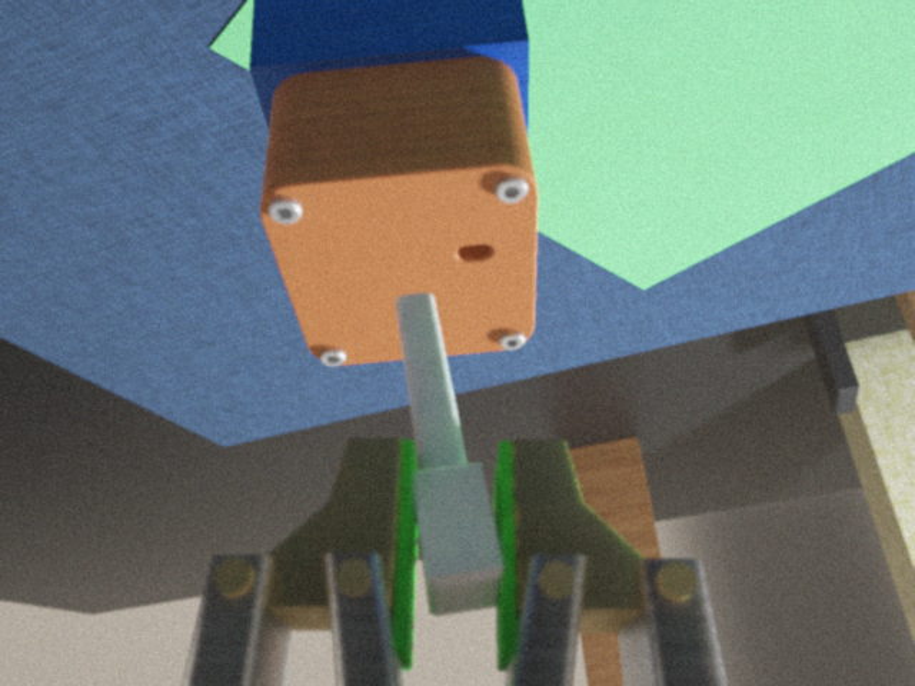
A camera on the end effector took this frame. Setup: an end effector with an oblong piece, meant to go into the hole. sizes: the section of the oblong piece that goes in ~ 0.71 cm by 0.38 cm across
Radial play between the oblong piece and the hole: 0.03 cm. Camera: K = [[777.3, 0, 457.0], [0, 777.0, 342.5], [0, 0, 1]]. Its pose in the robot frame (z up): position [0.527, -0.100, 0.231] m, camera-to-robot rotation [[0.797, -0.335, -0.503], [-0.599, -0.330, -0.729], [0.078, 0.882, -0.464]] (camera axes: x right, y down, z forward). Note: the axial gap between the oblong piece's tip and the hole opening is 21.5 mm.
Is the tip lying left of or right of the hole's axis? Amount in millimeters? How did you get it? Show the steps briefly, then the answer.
Tip at [414, 299], hole at [474, 253]
Gap along the axis ≈ 21.5 mm
Pushed straight in, it lands at [410, 216]
Its miss has a component of 61.3 px left
Scale that way ≈ 4.88 px/mm
Offset = 61.3 / 4.88 = 12.6 mm
So: 12.6 mm left
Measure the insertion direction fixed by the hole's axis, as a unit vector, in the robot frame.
[-0.09, -0.13, -0.99]
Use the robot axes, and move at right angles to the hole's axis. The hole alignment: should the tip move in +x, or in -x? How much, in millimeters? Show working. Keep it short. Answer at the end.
Move right ≈ 12.6 mm, along [0.82, -0.57, 0.00]
Move away from the camera ≈ 12.1 mm, along [-0.57, -0.81, 0.15]
x: 12.6 × 0.82 + 12.1 × -0.57 = 3.4 mm
So: 3.4 mm +x
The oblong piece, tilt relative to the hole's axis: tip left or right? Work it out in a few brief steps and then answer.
Tip at [414, 299]
50 mm back along its center line: [456, 542]
If it were straight, that would be at [426, 566]
The difference has a component of 32.8 px right
At about 7.1 px/mm, that's 32.8 / 7.1 = 4.6 mm
Its tail end leans asin(4.6 / 50) = 5° that way, so its tip points left
So: Left
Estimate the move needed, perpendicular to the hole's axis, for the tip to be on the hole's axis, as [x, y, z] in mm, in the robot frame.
[3.4, -17.0, 1.9]
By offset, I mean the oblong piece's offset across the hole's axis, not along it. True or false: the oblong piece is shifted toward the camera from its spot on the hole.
True
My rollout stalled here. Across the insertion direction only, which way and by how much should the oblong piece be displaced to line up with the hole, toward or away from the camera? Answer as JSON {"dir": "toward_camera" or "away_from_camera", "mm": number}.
{"dir": "away_from_camera", "mm": 12.1}
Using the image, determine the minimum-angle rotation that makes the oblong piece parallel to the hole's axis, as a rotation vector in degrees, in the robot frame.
[3, -9, 1]
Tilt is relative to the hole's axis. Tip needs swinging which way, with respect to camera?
Toward the camera.
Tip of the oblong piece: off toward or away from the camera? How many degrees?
Away, 7°
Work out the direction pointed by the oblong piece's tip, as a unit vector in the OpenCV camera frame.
[-0.16, -0.71, 0.69]
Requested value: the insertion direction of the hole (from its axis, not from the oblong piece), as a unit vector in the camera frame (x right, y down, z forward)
[-0.07, -0.80, 0.60]
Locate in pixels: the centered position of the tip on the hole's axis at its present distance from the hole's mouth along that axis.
[484, 334]
